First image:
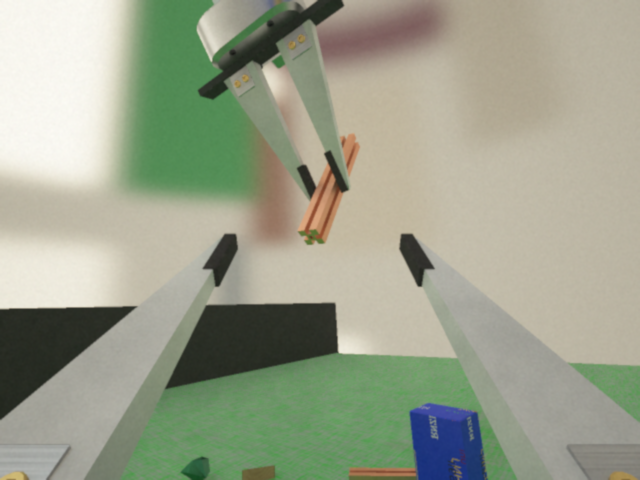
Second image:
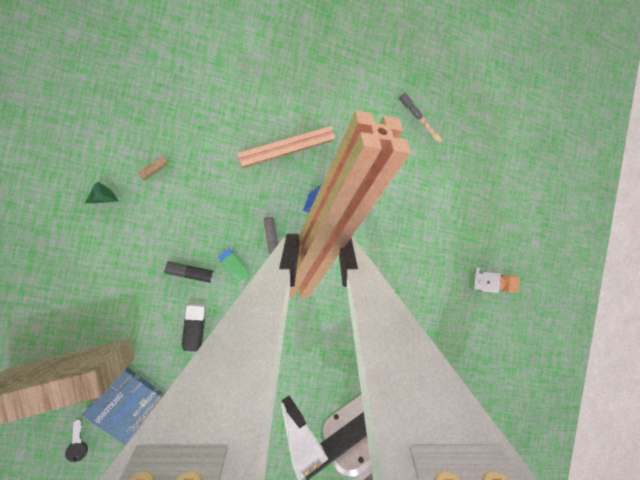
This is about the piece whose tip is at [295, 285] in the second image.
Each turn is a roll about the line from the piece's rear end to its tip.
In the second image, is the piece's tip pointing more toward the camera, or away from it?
away
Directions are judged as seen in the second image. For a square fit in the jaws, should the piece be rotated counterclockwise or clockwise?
clockwise
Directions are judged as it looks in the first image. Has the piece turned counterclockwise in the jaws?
no
